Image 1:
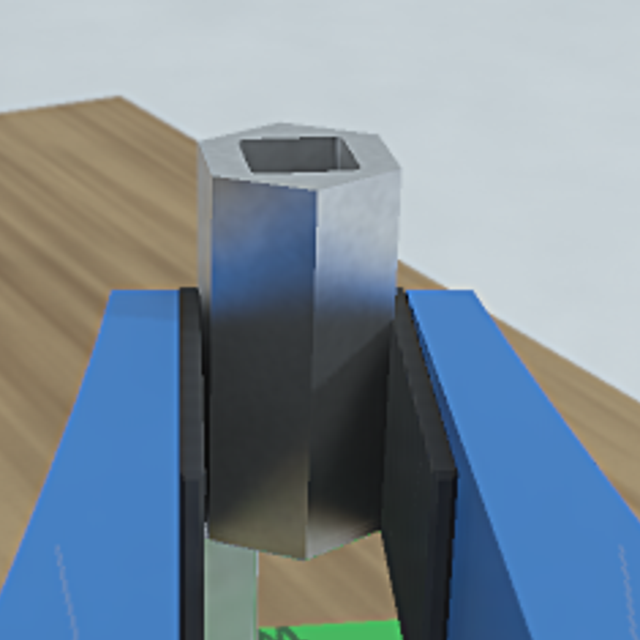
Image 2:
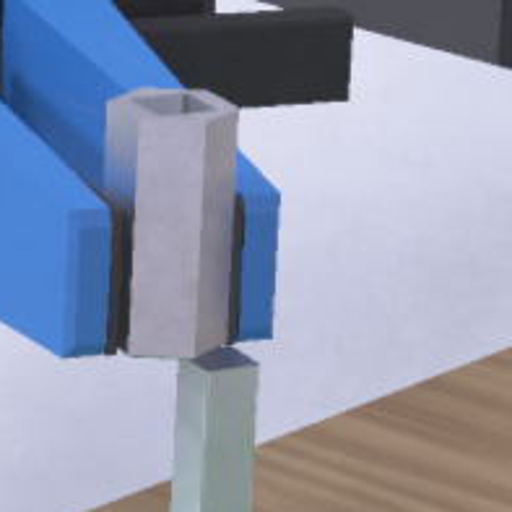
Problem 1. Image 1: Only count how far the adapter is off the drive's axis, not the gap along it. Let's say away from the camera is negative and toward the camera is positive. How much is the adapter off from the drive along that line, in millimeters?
+2.2 mm
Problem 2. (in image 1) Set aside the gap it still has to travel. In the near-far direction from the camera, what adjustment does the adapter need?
Move it farther from the camera.
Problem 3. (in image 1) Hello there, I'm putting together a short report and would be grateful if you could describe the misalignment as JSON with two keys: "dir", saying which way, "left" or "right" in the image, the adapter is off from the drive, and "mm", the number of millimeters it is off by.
{"dir": "right", "mm": 5.5}
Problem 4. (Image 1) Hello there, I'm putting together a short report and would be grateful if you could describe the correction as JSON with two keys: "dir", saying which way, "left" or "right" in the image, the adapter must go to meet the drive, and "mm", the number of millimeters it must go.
{"dir": "left", "mm": 5.5}
